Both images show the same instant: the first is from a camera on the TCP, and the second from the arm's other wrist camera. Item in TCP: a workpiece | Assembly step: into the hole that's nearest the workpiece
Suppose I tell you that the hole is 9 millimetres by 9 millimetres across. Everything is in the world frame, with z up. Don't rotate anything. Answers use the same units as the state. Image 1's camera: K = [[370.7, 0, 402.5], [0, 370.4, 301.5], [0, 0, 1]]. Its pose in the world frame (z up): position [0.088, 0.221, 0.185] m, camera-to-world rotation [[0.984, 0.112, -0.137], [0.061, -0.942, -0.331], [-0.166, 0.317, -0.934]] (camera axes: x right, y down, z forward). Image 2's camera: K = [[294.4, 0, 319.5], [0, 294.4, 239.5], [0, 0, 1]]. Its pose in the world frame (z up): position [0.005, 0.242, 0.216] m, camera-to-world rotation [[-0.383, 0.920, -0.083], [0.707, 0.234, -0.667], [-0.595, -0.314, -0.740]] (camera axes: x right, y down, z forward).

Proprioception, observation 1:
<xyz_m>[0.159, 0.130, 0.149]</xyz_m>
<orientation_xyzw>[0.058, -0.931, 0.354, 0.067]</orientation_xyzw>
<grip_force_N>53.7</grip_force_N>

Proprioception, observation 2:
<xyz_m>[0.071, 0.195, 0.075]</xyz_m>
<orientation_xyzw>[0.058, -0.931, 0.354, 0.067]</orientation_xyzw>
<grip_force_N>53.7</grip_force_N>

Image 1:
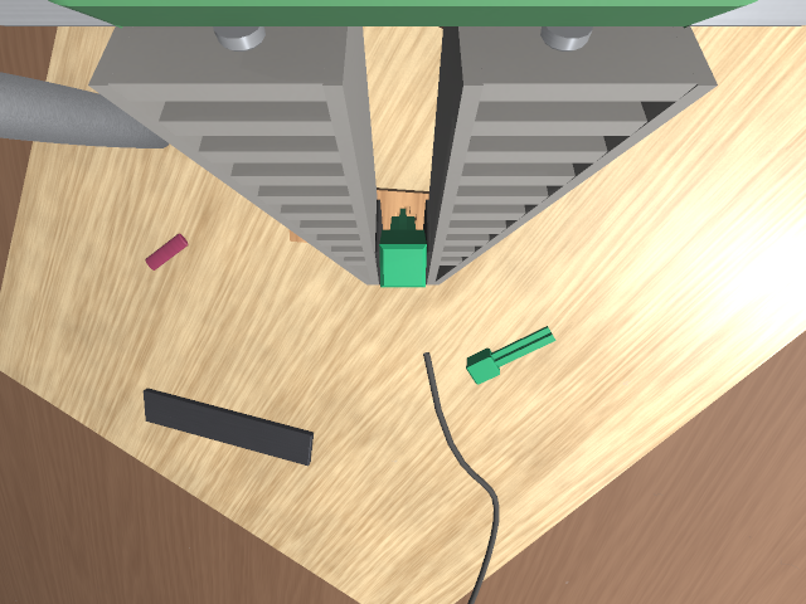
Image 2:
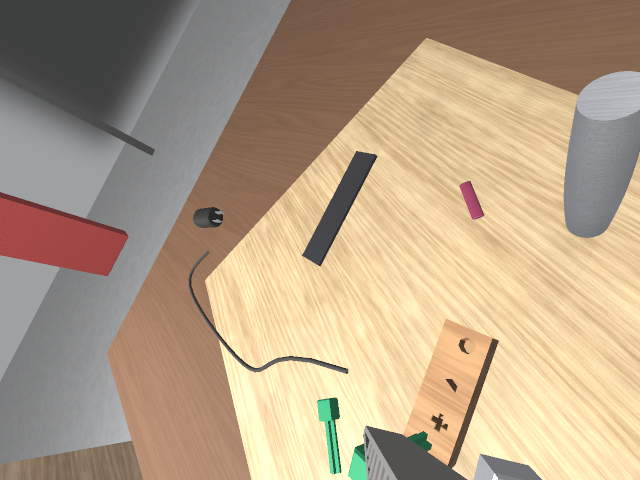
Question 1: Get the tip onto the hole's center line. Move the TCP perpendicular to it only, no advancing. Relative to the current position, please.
[-0.004, -0.002, 0.000]
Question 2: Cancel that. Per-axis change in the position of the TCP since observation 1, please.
[-0.088, 0.065, -0.074]
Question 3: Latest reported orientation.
[0.058, -0.931, 0.354, 0.067]
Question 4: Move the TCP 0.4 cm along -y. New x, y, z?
[0.071, 0.191, 0.075]
